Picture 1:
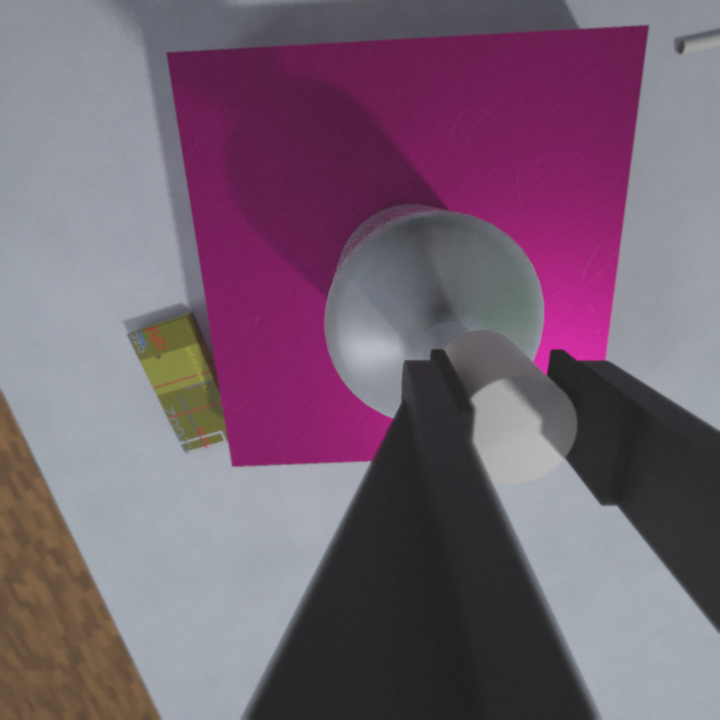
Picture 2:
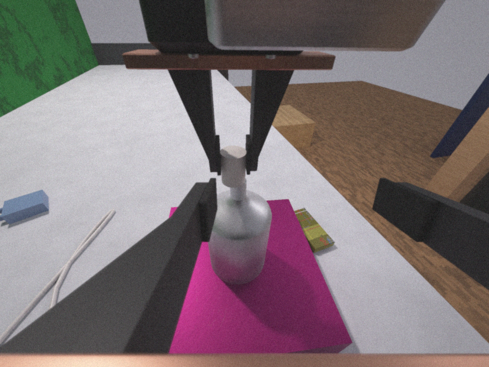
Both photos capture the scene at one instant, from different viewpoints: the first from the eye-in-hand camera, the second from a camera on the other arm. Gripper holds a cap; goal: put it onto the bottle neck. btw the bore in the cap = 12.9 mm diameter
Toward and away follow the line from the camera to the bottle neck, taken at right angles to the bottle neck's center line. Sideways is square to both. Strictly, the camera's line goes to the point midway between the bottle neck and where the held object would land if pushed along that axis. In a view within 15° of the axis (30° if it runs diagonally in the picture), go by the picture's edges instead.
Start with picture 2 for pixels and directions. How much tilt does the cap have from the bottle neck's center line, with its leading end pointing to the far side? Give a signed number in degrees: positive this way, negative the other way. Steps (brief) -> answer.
Leading end at [233, 180]
20 mm back along its center line: [233, 157]
If it were straight, that would be at [233, 156]
The difference has a component of 0.1 px to the near side
At about 0.78 px/mm, that's 0.1 / 0.78 = 0.1 mm
Its rear end leans asin(0.1 / 20) = 0° that way
So: 0

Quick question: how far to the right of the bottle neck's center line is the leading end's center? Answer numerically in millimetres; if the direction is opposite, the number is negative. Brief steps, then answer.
Leading end at [233, 180], bottle neck at [238, 180]
Gap along the axis ≈ 0.2 mm
Pushed straight on, it lands at [233, 180]
Its miss has a component of 4.9 px left
Scale that way ≈ 1.36 px/mm
Offset = 4.9 / 1.36 = 3.6 mm
So: -3.6

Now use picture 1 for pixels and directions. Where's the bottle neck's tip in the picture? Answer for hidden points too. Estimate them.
[459, 372]

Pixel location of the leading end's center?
[478, 373]

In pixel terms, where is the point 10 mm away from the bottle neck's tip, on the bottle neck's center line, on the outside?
[470, 393]

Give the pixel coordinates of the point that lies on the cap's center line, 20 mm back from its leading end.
[508, 419]

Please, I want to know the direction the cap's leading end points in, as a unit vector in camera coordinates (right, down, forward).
[0.01, -0.33, 0.94]

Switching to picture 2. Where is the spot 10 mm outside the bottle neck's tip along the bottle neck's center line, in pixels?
[238, 169]

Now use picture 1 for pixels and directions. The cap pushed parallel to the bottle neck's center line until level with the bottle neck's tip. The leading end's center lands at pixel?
[478, 372]

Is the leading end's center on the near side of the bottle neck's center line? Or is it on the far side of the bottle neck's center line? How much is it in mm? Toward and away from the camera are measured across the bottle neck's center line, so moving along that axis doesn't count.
Far side, 1.9 mm

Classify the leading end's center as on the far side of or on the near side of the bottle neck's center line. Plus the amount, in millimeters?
Far side, 1.9 mm
